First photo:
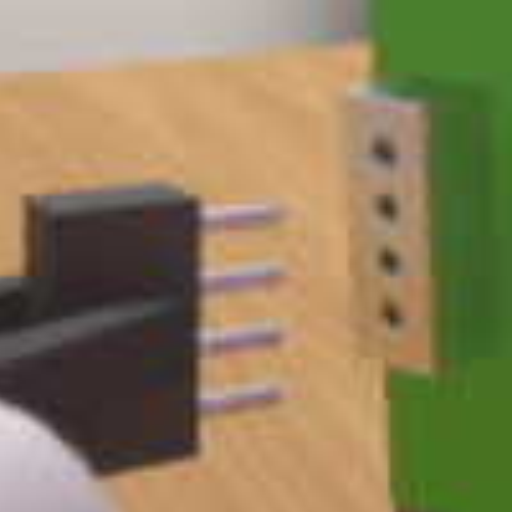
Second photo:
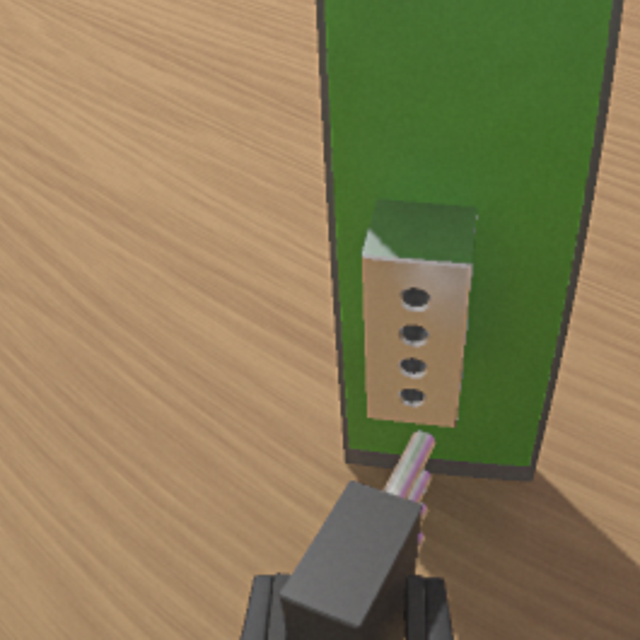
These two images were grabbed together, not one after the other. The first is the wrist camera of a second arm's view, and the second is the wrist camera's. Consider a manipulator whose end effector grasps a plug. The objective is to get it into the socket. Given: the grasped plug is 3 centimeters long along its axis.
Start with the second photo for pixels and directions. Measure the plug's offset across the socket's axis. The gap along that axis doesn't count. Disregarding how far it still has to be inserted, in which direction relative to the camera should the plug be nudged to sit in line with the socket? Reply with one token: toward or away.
toward
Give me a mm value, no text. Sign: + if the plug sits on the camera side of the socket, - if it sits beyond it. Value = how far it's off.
-1.8
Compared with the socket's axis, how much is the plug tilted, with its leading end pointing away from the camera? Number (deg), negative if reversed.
4
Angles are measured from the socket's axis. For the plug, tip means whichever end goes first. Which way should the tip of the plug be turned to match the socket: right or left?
Left
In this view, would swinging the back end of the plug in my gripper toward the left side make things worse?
Yes
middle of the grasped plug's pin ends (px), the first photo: (276, 305)
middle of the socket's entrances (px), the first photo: (385, 236)
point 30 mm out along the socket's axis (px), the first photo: (220, 294)
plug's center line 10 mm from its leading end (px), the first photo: (204, 316)
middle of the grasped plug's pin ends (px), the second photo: (419, 492)
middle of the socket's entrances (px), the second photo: (413, 352)
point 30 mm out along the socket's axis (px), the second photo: (383, 513)
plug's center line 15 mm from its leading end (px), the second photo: (376, 574)
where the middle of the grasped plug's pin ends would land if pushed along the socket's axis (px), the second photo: (439, 363)
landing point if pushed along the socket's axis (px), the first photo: (408, 256)
